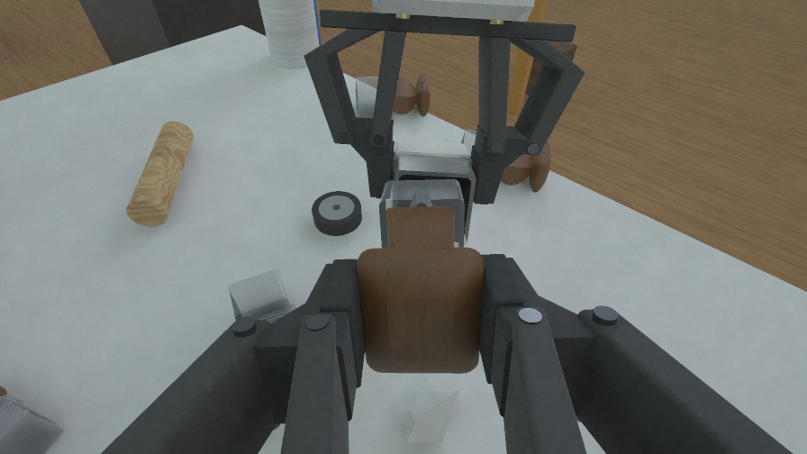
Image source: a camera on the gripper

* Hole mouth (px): (432, 209)
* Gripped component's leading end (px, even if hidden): (422, 213)
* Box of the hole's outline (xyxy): [395, 174, 472, 242]
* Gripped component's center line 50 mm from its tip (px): (421, 275)
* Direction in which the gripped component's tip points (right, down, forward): [0.05, -0.41, 0.91]
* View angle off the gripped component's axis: 22.4 deg
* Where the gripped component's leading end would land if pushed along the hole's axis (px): (422, 206)
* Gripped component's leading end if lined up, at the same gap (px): (433, 217)
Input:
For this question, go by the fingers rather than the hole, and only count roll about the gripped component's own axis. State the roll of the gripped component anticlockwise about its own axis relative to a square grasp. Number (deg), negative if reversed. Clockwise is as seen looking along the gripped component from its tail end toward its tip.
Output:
-0.1
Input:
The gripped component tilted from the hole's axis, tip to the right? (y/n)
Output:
Yes
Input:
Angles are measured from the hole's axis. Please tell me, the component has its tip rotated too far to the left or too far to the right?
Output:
Too far to the right.
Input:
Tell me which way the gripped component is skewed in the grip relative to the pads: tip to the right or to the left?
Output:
Right
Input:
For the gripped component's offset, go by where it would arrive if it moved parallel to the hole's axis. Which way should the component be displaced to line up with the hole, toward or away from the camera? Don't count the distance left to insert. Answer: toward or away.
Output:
away
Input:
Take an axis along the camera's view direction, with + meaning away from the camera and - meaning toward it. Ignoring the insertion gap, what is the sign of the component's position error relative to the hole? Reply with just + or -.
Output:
-
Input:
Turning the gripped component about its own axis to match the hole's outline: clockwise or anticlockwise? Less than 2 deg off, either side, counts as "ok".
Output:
Clockwise
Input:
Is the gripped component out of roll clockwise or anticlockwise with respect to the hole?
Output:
Anticlockwise
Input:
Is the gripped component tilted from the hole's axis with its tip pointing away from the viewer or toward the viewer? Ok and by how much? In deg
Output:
Away, 2.3 deg
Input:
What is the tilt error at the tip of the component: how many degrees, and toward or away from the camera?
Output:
2.3° away from the camera
